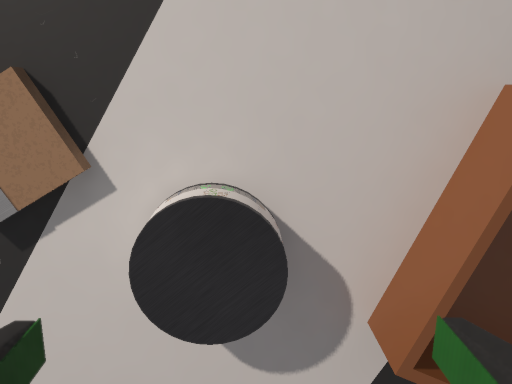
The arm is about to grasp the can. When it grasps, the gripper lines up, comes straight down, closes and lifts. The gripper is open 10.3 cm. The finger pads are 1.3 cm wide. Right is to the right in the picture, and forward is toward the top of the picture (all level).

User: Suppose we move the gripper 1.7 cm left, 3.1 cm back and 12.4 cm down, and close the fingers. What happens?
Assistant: It's held firmly, and lifts cleanly.
